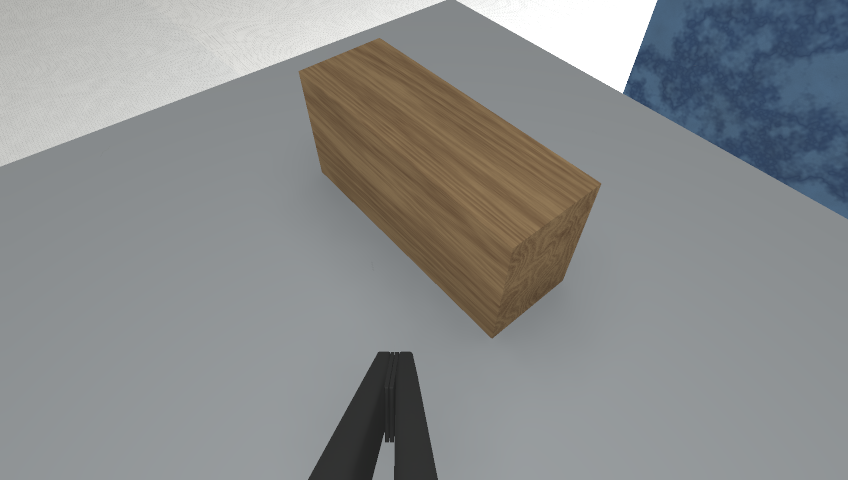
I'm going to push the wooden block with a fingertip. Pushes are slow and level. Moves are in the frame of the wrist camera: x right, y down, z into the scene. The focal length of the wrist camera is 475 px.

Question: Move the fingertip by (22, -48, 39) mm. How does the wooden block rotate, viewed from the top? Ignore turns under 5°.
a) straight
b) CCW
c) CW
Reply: b

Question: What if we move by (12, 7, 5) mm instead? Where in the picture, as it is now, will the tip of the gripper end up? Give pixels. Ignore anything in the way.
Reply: (430, 390)

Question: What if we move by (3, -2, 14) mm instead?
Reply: (406, 359)

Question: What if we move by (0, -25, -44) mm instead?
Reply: (384, 325)
